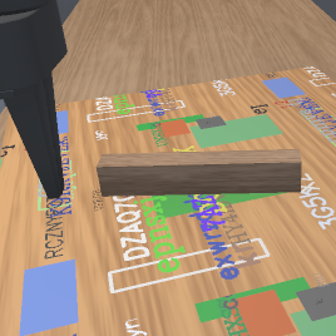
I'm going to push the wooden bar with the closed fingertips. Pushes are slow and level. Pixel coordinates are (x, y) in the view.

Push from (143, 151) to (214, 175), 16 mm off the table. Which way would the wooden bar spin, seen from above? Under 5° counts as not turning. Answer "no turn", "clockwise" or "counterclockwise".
no turn
